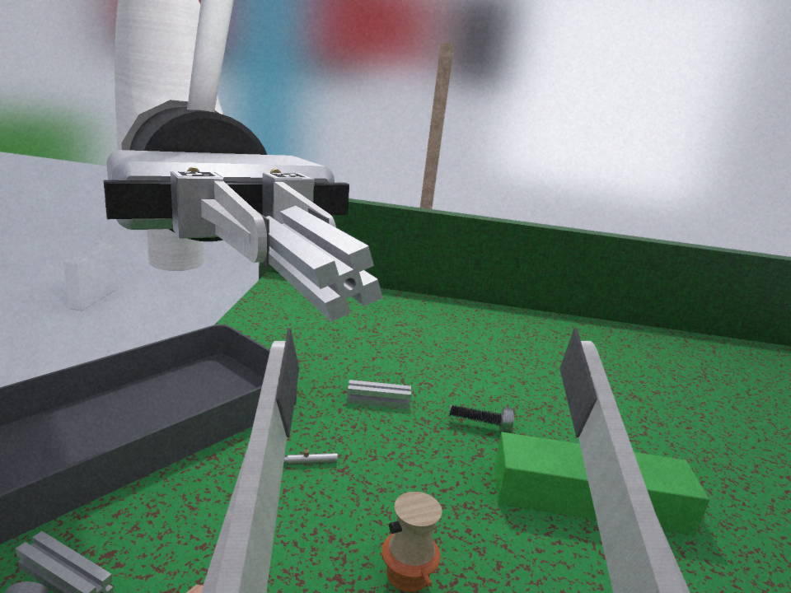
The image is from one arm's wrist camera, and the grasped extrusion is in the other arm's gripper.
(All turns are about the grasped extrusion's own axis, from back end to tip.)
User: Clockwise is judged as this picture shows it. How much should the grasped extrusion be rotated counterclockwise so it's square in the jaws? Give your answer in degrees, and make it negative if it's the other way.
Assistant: -20
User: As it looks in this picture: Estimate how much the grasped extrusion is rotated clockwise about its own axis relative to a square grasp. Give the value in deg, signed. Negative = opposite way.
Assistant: -20
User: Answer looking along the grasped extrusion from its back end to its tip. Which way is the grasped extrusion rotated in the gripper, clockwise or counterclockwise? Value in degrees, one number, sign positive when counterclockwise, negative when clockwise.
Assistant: -20
